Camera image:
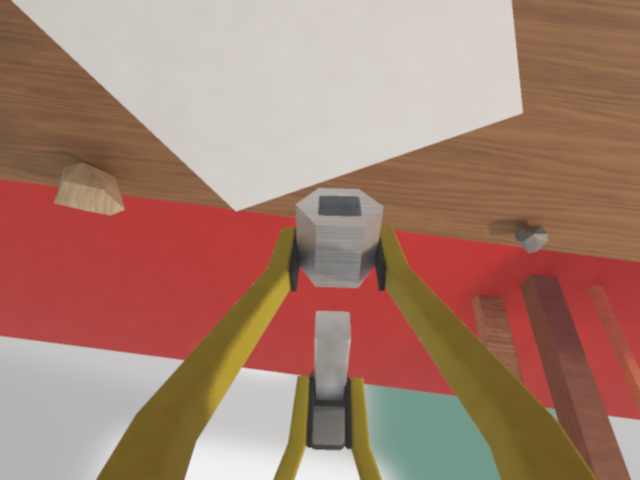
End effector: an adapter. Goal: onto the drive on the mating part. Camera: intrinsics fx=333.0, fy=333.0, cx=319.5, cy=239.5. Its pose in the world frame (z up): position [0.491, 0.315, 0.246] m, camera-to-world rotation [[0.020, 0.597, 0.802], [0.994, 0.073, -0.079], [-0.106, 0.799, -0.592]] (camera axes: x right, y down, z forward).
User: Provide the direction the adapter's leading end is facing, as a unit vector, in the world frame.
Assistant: [0.95, 0.00, 0.32]

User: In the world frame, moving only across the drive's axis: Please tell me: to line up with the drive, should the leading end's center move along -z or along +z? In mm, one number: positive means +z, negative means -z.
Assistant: 8.7

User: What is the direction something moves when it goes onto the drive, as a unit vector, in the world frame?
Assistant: [0.95, 0.00, 0.31]

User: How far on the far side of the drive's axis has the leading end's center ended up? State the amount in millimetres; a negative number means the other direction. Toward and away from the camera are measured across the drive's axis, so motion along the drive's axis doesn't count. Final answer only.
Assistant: 9.2

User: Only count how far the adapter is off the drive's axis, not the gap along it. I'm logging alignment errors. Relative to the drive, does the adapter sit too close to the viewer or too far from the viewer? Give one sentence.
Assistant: It sits too far from the viewer.

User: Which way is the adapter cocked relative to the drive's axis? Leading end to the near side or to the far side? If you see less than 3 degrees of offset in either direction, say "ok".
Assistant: ok
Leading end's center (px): (336, 264)
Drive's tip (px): (332, 324)
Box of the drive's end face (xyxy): [314, 310, 351, 339]
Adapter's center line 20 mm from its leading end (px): (338, 215)
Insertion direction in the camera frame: [-0.01, 0.82, 0.58]
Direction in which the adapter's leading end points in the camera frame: [-0.01, 0.82, 0.57]
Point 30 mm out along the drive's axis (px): (336, 259)

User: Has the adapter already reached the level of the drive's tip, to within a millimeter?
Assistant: No
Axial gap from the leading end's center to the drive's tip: 20.6 mm
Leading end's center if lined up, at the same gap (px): (335, 282)
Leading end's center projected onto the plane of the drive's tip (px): (334, 305)
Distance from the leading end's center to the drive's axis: 9.2 mm
